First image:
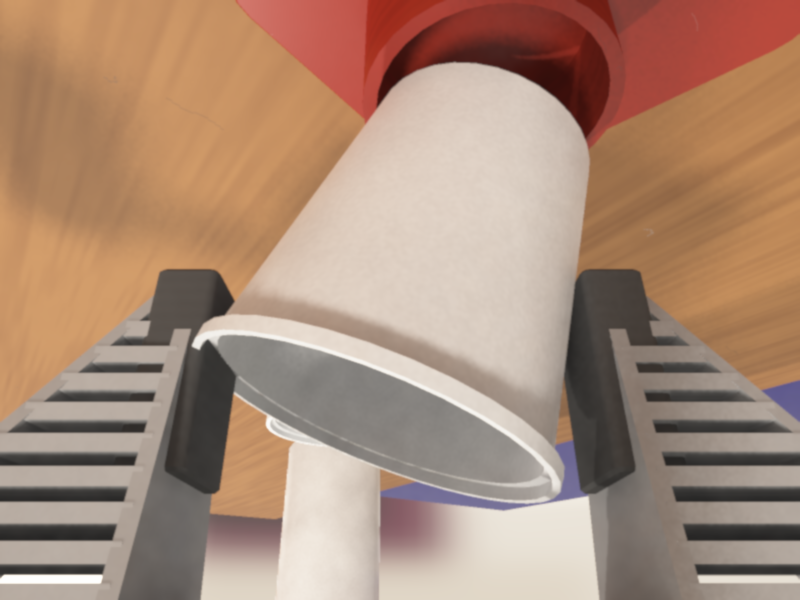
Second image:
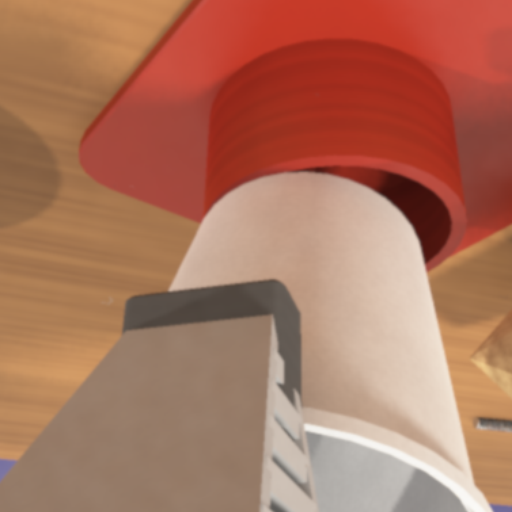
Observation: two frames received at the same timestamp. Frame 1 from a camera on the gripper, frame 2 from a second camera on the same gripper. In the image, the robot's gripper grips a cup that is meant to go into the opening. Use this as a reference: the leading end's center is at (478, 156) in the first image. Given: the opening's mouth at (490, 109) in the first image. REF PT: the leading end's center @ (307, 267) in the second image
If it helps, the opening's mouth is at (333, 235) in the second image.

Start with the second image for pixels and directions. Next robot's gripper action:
Swing the cup's back end 4.6° right and 19.9° farther from the camera, pivoting on its leading end. Shift the cup 4.7 mm right and 1.2 mm farther from the camera. Then guide it straight in.
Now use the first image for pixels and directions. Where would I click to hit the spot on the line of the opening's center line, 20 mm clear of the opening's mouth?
(499, 198)
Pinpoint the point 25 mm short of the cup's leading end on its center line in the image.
(433, 268)
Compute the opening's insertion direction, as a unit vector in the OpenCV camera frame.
[0.00, -0.88, 0.48]
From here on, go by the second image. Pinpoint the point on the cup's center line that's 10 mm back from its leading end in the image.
(302, 308)
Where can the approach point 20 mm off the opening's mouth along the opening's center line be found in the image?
(337, 340)
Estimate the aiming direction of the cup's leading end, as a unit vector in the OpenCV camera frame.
[0.10, -0.66, 0.74]
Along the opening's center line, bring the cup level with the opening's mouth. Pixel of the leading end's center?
(306, 233)
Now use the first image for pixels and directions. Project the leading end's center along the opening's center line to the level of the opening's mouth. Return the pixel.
(475, 128)
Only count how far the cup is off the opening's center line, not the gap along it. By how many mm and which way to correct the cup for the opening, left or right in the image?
2.9 mm right
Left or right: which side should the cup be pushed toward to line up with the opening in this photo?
right
